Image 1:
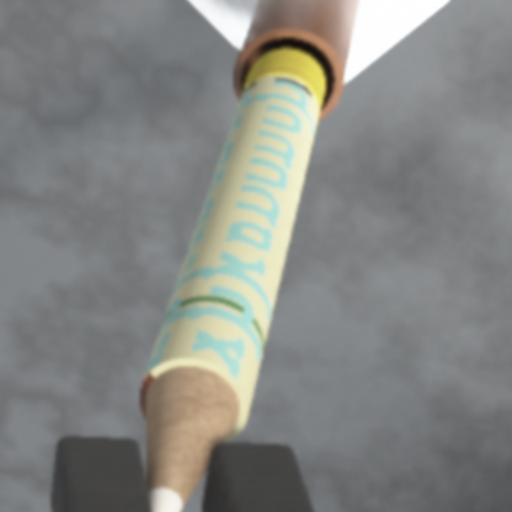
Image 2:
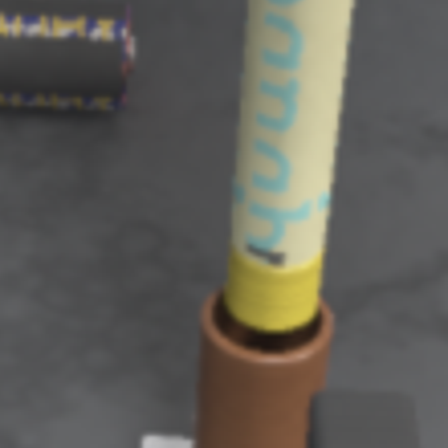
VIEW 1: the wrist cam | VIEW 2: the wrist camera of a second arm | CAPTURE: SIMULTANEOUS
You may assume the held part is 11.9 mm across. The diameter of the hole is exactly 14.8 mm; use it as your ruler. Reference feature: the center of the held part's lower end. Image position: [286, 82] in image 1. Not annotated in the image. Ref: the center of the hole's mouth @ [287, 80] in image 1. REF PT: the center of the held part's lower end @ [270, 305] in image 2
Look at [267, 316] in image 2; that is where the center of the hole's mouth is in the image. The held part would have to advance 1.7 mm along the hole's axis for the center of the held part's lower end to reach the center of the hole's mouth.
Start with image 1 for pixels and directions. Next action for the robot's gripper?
It's lined up and straight, so slide it straight in.
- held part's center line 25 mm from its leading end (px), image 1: [267, 148]
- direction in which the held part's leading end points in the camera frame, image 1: [0.33, -0.50, 0.80]
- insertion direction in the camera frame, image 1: [0.32, -0.50, 0.80]
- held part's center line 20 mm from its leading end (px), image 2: [282, 183]
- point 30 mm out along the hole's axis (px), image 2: [285, 130]
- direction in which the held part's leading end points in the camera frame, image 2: [-0.04, 0.79, 0.61]
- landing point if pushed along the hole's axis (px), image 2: [269, 315]
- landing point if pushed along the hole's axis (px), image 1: [287, 78]
